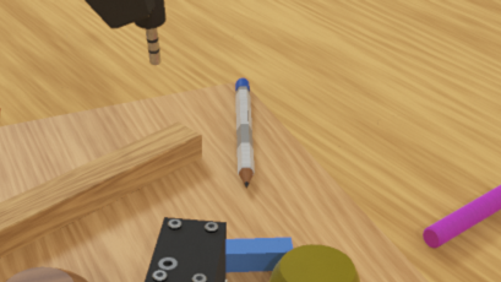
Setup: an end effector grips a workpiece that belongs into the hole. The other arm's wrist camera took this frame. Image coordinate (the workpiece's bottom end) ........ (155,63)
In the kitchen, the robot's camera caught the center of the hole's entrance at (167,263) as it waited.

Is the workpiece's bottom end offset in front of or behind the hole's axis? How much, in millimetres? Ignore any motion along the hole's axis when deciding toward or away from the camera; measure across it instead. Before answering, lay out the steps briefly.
Tip at (155,63), hole at (167,263)
Gap along the axis ≈ 77.3 mm
Pushed straight in, it lands at (168,260)
Its miss has a component of 3.2 px away from the viewer
Scale that way ≈ 1.66 px/mm
Offset = 3.2 / 1.66 = 1.9 mm
Final answer: Behind, 1.9 mm

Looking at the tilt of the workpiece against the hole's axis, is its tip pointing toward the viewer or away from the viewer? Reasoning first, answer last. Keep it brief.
If it were straight, the workpiece would be seen about 66° from end-on
It's seen about 56° from end-on
Its top leans 66 - 56 = 10° toward the viewer, so its tip points away from the viewer
Final answer: Away

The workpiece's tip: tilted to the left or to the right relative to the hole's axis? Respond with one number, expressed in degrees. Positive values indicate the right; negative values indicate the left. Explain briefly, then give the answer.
Tip at (155,63)
10 mm back along its center line: (151,32)
If it were straight, that would be at (153,29)
The difference has a component of 1.8 px to the left
At about 3.42 px/mm, that's 1.8 / 3.42 = 0.5 mm
Its top leans asin(0.5 / 10) = 3° that way, so its tip points to the right
Final answer: 3
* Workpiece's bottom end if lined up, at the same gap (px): (154,65)
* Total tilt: 10°
